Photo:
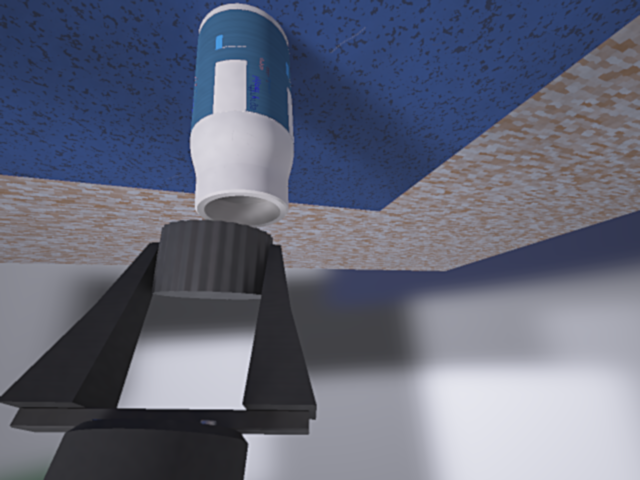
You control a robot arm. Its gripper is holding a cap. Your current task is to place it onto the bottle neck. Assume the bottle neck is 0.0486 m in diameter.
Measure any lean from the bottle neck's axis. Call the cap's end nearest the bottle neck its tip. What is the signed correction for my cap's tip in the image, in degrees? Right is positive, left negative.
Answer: -4°
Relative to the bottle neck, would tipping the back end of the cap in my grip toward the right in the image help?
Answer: Yes
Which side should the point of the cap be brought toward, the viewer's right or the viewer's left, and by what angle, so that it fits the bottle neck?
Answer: The viewer's left, 4°
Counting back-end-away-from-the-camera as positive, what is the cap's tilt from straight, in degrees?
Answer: 5 degrees
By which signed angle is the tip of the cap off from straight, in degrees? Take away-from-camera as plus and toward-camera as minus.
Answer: -5°
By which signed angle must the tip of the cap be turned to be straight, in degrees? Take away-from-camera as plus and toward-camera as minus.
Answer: +5°
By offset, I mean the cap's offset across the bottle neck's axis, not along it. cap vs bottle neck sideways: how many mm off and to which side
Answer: 11.3 mm, left
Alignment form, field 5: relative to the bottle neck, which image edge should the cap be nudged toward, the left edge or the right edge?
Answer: Right edge
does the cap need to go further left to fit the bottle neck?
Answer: no
